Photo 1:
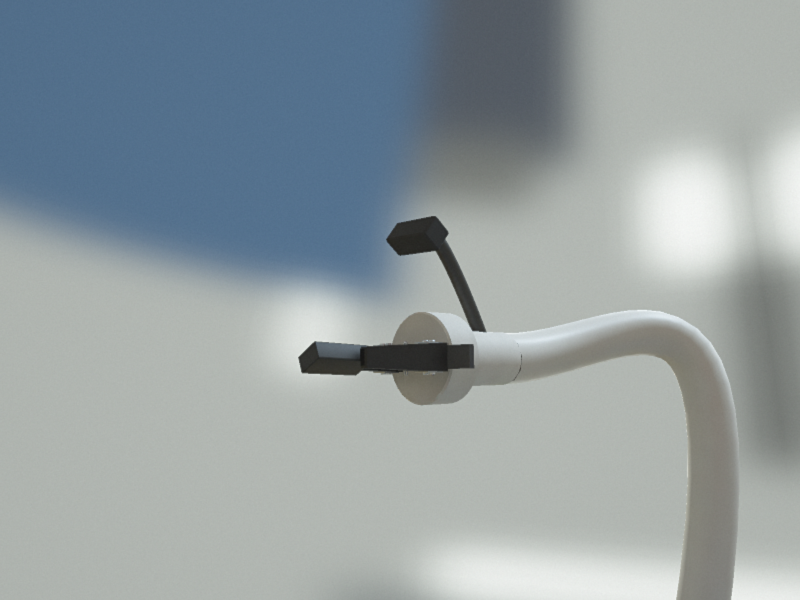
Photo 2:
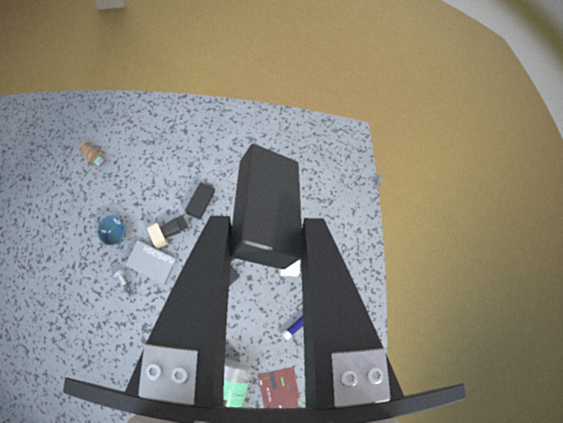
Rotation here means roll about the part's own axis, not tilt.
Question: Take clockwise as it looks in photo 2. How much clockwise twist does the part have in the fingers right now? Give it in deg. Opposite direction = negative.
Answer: 27

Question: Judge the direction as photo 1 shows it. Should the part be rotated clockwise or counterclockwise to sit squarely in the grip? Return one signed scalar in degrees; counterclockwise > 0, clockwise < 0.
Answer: -27
